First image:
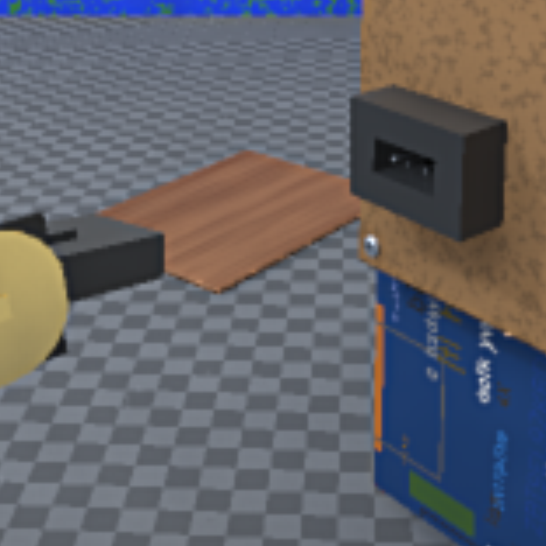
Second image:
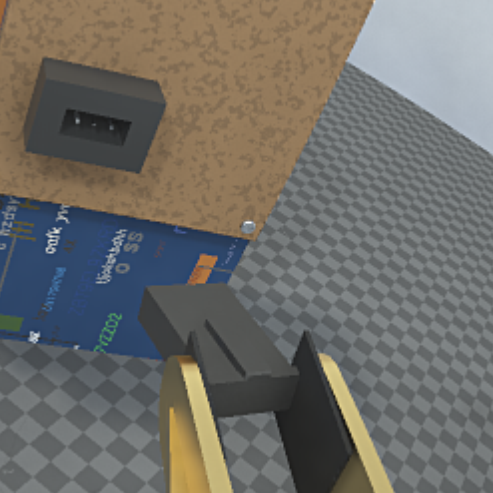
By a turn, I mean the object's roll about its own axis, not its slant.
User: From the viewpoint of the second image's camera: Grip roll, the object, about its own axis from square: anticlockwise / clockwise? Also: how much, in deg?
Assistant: Clockwise, 6°

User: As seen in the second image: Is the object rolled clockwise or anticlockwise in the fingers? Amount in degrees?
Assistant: Clockwise, 6°
